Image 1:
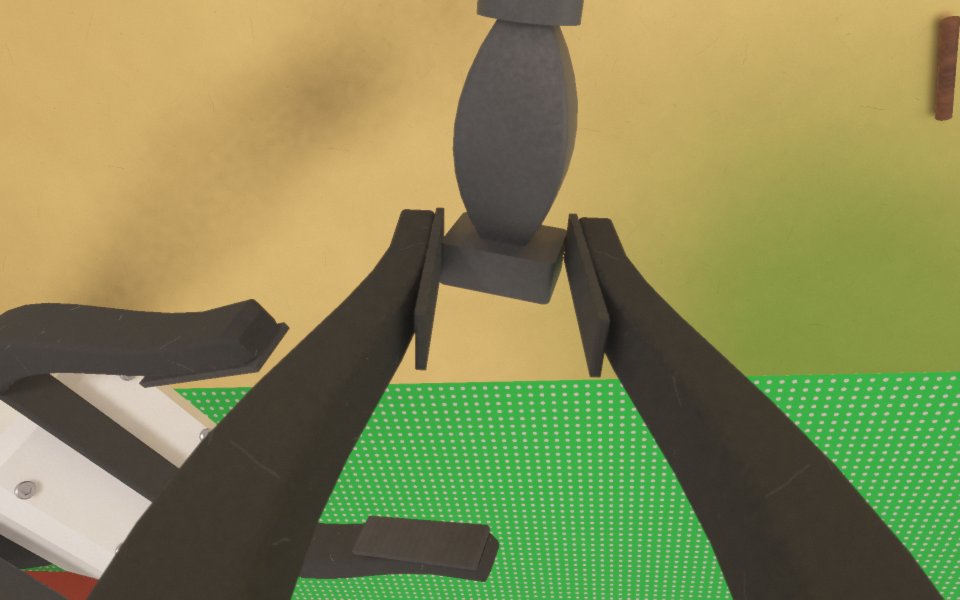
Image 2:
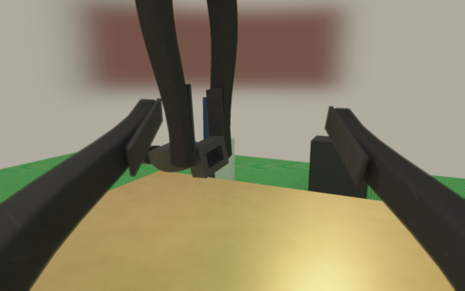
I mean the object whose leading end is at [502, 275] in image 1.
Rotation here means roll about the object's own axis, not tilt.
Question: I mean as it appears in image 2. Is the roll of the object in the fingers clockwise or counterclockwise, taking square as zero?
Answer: Counterclockwise
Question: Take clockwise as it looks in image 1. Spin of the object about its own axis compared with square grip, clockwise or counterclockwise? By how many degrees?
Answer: Clockwise, 15°
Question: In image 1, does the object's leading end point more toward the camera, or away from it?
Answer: Away
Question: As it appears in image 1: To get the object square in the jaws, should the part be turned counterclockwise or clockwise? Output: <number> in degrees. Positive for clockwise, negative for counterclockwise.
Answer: -15
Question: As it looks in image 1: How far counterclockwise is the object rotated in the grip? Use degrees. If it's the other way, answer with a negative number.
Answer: -15
